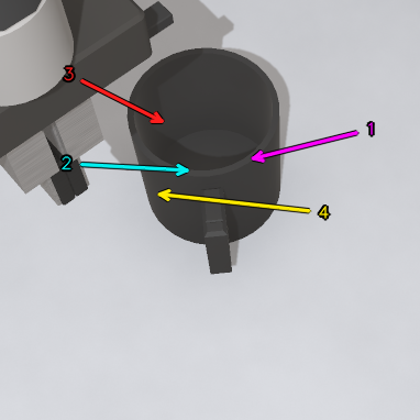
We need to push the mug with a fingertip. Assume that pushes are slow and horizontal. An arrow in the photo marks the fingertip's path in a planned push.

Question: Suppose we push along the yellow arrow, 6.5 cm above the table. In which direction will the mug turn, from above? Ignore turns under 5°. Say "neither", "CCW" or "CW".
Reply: CW
